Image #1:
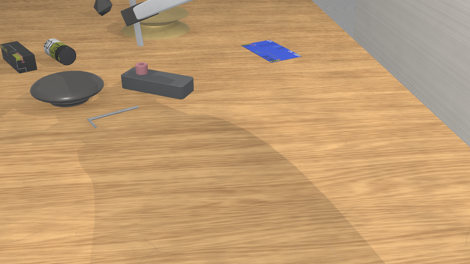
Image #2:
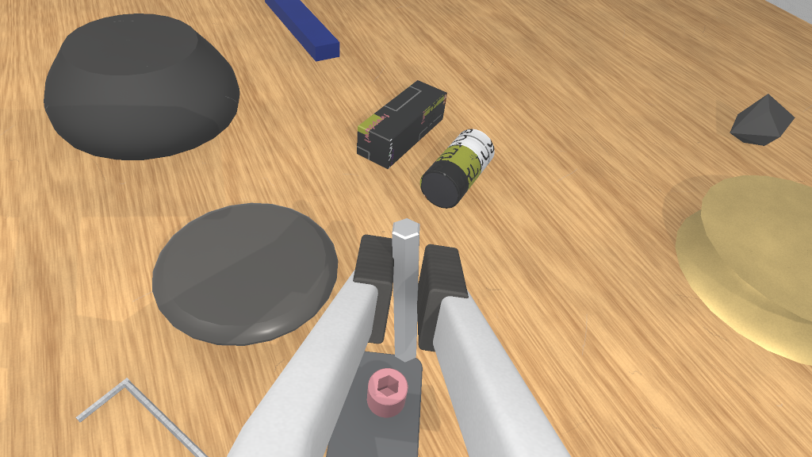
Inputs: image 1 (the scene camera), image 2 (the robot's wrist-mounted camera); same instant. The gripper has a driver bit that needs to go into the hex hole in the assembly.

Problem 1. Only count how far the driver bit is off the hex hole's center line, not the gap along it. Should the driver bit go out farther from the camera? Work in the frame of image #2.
No

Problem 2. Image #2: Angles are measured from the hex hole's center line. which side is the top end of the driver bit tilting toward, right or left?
left

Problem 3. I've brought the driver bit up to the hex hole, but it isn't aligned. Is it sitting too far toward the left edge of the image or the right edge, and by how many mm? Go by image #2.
The right edge, 4.4 mm

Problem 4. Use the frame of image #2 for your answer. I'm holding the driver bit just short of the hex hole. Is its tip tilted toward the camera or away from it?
Toward the camera.

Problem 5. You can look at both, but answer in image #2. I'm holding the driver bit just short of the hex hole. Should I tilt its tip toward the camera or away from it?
Away from the camera.
